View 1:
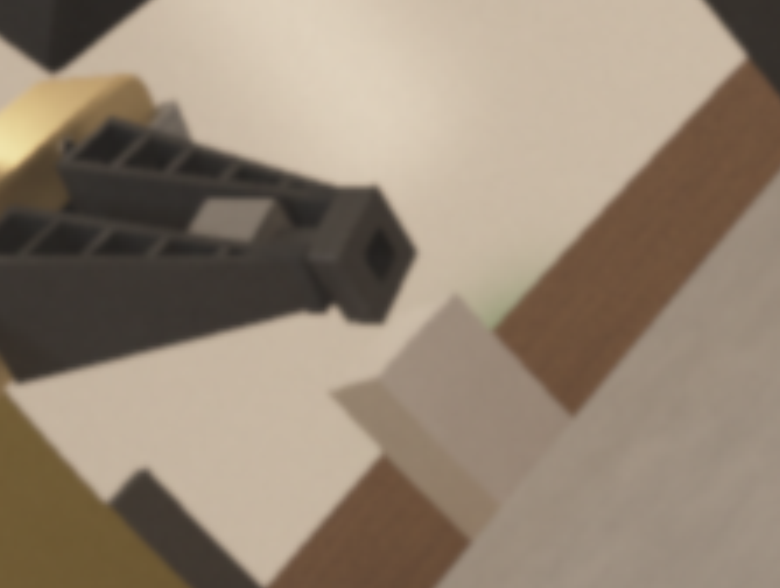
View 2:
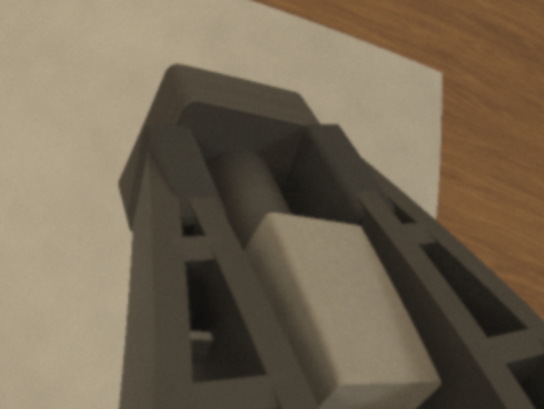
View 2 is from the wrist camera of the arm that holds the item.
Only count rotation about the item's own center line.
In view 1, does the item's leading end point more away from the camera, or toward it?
toward
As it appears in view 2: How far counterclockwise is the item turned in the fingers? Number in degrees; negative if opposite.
-12.2
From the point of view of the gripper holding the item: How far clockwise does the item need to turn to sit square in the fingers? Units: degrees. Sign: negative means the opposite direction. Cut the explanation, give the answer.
-12.2
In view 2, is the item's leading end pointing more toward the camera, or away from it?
away
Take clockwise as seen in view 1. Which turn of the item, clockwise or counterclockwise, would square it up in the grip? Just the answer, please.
clockwise
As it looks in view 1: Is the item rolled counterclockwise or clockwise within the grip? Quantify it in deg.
12.2 deg counterclockwise
